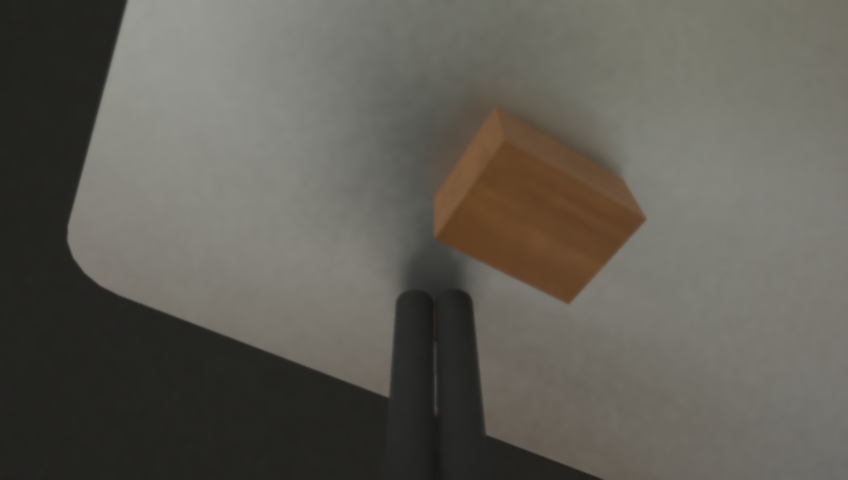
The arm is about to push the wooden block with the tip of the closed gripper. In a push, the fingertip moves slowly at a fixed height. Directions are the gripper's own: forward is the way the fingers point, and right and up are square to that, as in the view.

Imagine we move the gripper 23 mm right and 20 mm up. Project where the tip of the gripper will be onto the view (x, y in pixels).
(551, 238)

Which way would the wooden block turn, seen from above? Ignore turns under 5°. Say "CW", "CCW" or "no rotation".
CCW
